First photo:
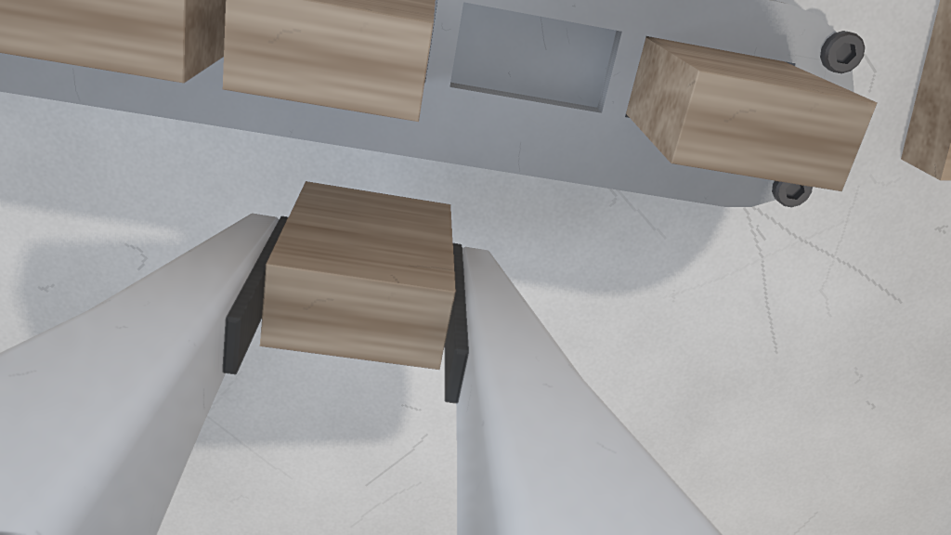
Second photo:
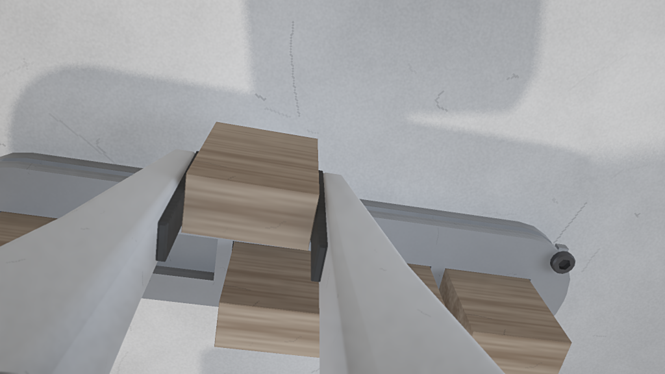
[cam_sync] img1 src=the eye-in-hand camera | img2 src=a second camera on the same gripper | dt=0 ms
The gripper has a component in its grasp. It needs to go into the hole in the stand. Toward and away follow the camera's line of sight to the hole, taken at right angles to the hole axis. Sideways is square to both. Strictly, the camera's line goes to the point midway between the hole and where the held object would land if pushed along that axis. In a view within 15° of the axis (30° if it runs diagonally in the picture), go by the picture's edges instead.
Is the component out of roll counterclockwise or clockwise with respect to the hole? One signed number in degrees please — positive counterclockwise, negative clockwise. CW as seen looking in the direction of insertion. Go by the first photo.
-1
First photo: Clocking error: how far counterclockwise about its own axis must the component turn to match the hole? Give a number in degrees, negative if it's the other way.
1
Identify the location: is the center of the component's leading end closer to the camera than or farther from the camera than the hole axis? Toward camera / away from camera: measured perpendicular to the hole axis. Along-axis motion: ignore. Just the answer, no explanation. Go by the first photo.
Farther
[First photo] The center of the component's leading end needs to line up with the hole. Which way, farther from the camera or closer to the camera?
Closer
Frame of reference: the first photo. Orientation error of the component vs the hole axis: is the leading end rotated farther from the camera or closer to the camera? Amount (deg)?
0°
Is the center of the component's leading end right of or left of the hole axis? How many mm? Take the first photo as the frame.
28 mm left
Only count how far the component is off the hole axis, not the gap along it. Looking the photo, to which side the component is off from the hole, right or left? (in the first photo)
Left
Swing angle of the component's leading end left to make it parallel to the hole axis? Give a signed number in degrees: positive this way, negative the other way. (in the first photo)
-1
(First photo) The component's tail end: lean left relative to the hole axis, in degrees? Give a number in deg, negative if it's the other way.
-1
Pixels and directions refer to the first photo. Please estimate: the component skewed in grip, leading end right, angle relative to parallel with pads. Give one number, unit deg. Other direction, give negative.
-1
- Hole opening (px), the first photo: [535, 59]
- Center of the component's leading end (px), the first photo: [374, 226]
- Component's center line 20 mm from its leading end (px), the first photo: [364, 276]
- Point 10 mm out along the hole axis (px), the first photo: [542, 71]
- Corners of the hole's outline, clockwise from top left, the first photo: [463, 2], [622, 31], [601, 113], [449, 87]
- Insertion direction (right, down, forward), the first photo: [-0.05, -0.42, 0.91]
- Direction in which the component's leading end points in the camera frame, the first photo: [-0.06, -0.43, 0.90]
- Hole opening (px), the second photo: [167, 254]
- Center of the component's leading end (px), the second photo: [264, 153]
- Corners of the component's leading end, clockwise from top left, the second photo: [216, 121], [317, 138], [309, 184], [211, 169]
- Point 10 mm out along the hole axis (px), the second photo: [157, 275]
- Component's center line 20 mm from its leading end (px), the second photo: [256, 186]
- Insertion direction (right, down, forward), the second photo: [-0.05, -0.40, 0.91]
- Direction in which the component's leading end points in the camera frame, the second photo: [-0.04, -0.40, 0.92]
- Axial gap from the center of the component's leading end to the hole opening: 0 mm
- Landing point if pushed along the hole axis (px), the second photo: [264, 153]
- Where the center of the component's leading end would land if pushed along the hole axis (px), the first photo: [374, 225]
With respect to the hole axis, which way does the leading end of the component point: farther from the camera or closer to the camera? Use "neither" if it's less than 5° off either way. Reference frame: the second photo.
neither
